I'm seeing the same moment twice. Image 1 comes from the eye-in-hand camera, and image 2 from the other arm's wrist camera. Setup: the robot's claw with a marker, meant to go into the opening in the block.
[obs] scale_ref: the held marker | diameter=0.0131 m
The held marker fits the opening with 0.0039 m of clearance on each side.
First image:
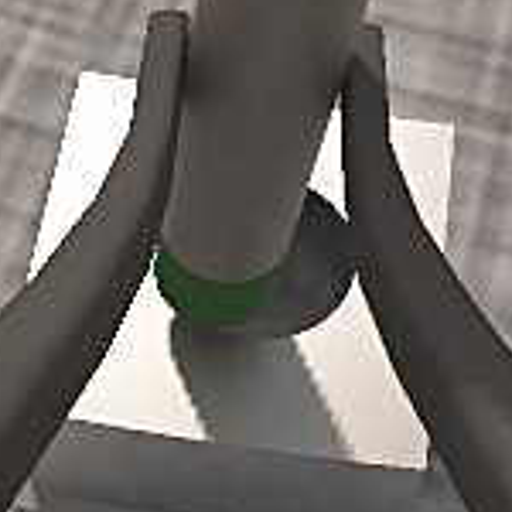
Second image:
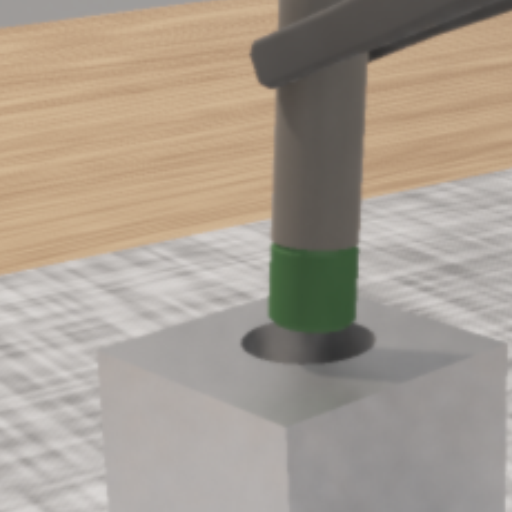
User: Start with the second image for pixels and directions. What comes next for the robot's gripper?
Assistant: Tilt the marker's tail end 4° left and 4° toward the camera, pivoting on its bottom. Move the marker 8 mm away from the camera. Then push it straight in.
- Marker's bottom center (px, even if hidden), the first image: (214, 275)
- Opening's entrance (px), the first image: (263, 255)
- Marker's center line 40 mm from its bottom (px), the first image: (261, 79)
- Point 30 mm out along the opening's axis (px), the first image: (271, 119)
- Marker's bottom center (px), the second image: (311, 322)
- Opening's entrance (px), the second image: (308, 340)
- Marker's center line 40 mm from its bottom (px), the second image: (322, 52)
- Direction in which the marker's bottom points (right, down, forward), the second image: [-0.04, 0.97, 0.25]
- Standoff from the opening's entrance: 6 mm
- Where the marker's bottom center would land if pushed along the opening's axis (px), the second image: (312, 357)
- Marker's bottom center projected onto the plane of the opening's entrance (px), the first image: (214, 296)
